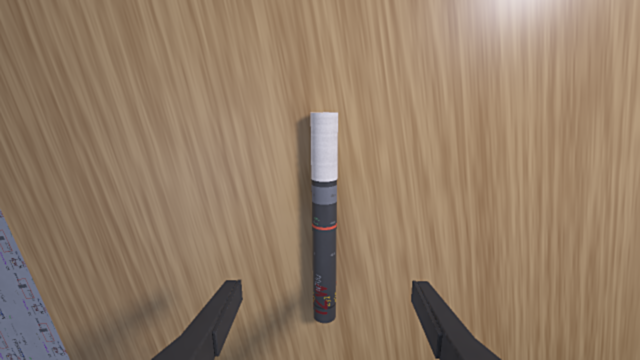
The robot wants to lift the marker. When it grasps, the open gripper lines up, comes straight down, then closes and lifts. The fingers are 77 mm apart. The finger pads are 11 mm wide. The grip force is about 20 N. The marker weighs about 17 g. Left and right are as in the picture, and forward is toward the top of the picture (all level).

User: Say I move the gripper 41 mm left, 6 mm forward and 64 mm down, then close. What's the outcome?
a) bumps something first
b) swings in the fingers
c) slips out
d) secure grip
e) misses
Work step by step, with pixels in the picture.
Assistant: Open fingertips: (204, 222) and (321, 222)
Their height above the table: 7 mm
Way in: a finger hits the marker at (324, 235).
Answer: a
